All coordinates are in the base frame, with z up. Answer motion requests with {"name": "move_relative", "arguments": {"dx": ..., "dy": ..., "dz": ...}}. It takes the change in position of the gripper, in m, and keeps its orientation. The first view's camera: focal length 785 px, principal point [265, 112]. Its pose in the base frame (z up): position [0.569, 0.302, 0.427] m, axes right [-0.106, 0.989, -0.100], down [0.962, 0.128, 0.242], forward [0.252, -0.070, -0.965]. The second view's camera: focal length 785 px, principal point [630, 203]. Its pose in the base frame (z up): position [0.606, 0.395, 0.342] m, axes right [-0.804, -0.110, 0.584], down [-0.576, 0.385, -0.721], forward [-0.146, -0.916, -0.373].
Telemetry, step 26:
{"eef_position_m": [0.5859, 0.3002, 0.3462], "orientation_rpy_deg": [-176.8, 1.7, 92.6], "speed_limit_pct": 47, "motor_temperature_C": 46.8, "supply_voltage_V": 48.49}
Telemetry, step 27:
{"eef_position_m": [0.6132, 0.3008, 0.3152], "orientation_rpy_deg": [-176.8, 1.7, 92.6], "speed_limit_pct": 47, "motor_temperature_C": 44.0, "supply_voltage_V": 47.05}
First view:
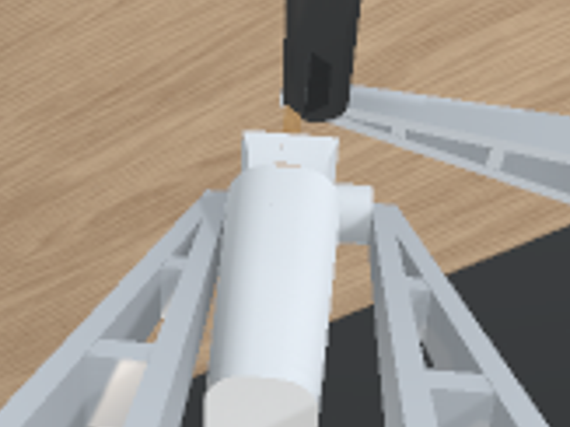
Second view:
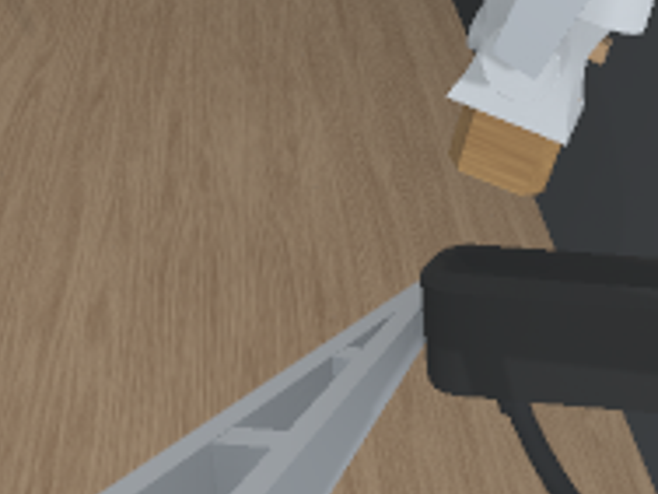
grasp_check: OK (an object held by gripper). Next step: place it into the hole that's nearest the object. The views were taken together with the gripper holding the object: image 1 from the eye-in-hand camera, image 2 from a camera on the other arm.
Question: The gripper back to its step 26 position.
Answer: {"name": "move_relative", "arguments": {"dx": -0.0273, "dy": -0.0006, "dz": 0.0310}}
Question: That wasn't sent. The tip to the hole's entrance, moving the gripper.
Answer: {"name": "move_relative", "arguments": {"dx": -0.0086, "dy": 0.0032, "dz": -0.0073}}
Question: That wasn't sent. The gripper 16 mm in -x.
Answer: {"name": "move_relative", "arguments": {"dx": -0.0160, "dy": 0.0000, "dz": 0.0000}}
